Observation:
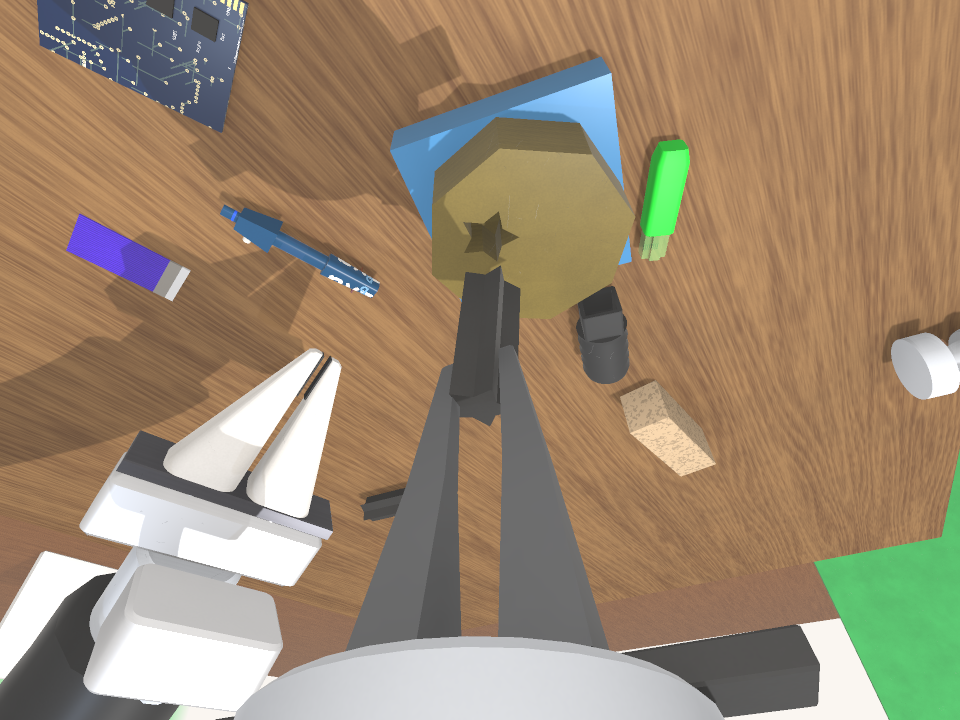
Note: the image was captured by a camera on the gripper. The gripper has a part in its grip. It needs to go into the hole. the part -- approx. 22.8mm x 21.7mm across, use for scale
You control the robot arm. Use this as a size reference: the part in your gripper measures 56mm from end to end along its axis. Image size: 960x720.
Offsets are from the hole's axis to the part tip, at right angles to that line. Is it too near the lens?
No

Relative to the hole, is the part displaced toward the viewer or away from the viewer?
Away from the viewer

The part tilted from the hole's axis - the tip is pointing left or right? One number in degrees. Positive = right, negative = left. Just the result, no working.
5.9

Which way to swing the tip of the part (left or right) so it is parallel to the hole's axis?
left

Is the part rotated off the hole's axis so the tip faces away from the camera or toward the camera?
toward

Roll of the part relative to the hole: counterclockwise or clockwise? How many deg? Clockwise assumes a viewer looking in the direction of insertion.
clockwise, 1.0°
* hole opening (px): [488, 237]
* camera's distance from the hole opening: 19.6 cm
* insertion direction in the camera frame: [-0.03, -0.74, 0.67]
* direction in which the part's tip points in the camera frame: [0.07, -0.79, 0.61]
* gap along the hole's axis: 15.0 mm
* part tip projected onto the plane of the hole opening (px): [488, 263]
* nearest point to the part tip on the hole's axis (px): [490, 260]
